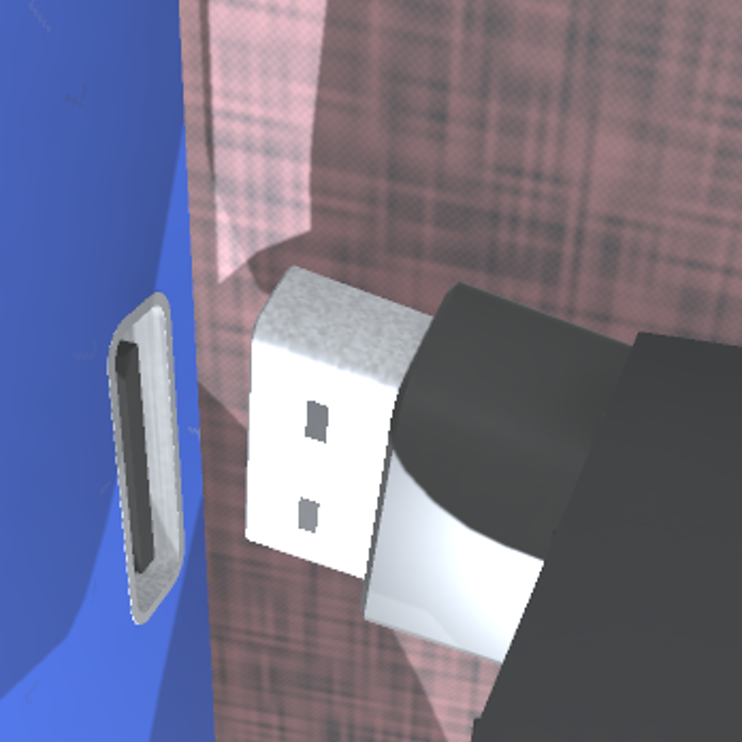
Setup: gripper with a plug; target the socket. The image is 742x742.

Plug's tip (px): x=267, y=412
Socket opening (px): x=150, y=466
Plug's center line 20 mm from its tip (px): x=513, y=499
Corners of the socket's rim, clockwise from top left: x=112, y=343, x=163, y=297, x=180, y=565, x=138, y=621
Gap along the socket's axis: 9 mm
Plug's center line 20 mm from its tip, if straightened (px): x=521, y=467
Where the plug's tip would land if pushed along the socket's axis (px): x=144, y=385
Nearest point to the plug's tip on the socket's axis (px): x=267, y=491

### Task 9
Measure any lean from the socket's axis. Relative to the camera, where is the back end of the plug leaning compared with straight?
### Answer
Away from the camera

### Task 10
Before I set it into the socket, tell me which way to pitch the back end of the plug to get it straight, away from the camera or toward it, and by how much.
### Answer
Toward the camera by 4.6°

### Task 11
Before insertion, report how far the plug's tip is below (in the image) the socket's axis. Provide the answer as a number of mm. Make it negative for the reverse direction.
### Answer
-6

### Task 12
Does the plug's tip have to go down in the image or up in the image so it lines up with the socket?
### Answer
Down

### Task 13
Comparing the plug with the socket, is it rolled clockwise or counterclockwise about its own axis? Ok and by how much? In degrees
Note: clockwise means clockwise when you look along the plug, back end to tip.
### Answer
Counterclockwise, 15.8 degrees

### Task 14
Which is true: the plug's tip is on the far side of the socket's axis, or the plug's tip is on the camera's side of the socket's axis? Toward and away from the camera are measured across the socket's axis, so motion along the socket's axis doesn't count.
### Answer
Camera's side
